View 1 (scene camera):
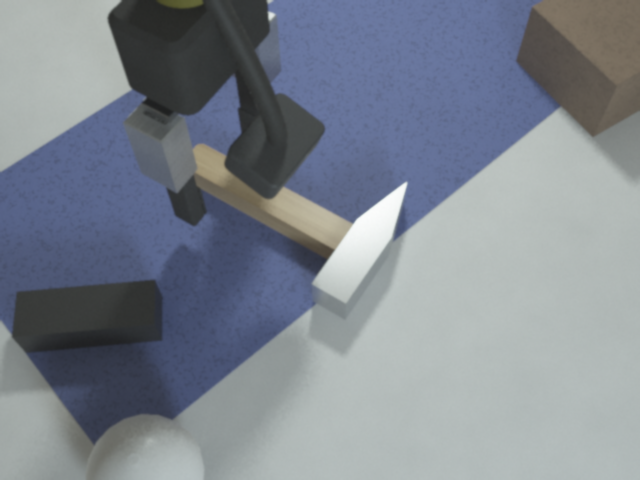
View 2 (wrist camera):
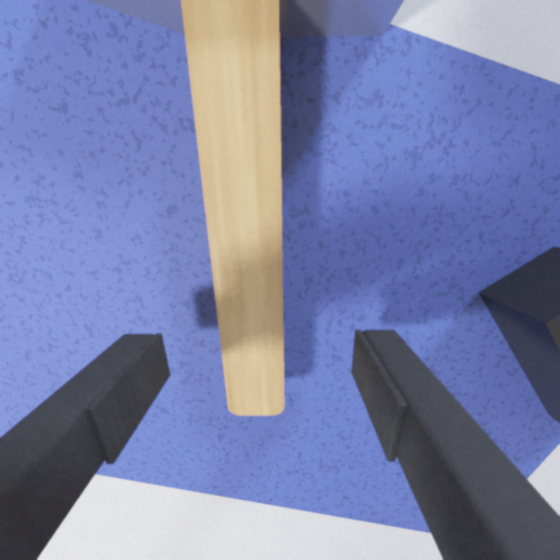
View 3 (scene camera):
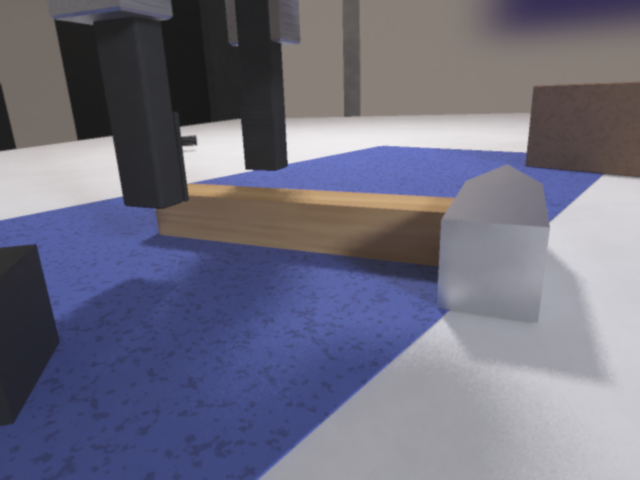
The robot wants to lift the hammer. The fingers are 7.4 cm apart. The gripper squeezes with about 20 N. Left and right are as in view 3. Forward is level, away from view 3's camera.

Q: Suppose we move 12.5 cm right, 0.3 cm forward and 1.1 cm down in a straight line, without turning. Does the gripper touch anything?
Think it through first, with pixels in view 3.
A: Path of the gripper's tip: (221, 182) to (476, 194)
Height above the table: 2.7 cm to 1.6 cm
After 6.6 cm, a finger hits the hammer at (350, 206).
Answer: Yes
